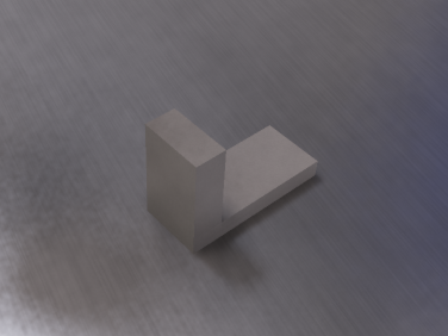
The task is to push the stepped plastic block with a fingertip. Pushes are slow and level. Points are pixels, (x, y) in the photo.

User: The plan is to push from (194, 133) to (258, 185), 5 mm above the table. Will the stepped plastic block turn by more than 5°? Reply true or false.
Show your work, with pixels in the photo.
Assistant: In the photo, it goes mostly right.
The center of mass is at (210, 180). Projected to the push's height, it's at (209, 200).
The push's line passes above the center of mass.
Pushing right, above the center of mass, turns it clockwise.
Answer: true
